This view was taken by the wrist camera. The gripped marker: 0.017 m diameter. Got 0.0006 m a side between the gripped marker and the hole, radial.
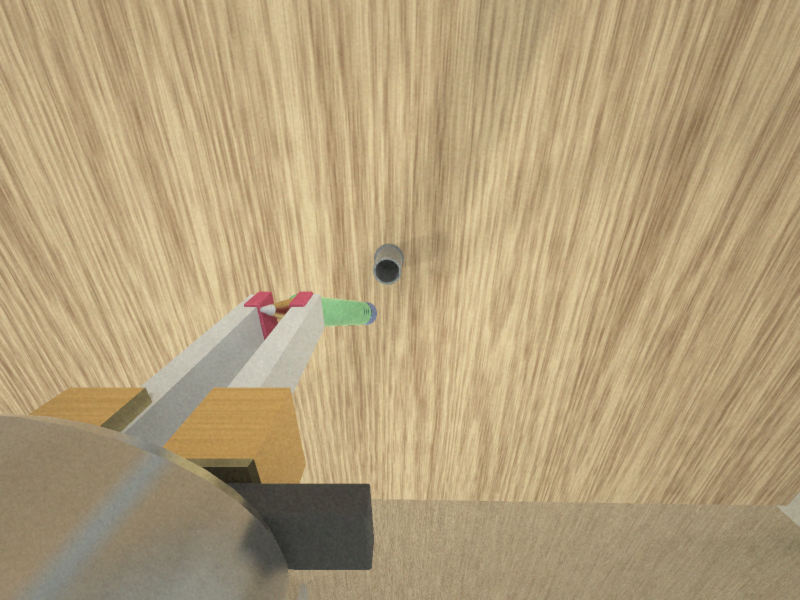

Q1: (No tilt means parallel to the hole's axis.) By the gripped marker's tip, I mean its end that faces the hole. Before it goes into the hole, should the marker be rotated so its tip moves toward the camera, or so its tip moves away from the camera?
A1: It should be rotated so its tip moves toward the camera.
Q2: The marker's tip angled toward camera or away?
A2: away
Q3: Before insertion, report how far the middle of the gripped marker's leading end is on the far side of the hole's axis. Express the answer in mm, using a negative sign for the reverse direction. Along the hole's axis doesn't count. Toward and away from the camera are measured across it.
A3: 30.5
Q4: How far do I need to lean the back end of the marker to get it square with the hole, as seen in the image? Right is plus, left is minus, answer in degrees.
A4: 26°
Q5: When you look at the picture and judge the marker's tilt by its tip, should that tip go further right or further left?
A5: The tip should go further left.
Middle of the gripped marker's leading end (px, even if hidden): (367, 313)
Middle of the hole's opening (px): (387, 271)
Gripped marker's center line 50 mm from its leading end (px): (328, 312)
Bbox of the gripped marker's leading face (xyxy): [358, 303, 376, 323]
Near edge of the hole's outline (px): (389, 260)
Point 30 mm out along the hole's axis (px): (385, 286)
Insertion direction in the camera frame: [0.01, -0.41, 0.91]
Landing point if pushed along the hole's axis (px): (369, 304)
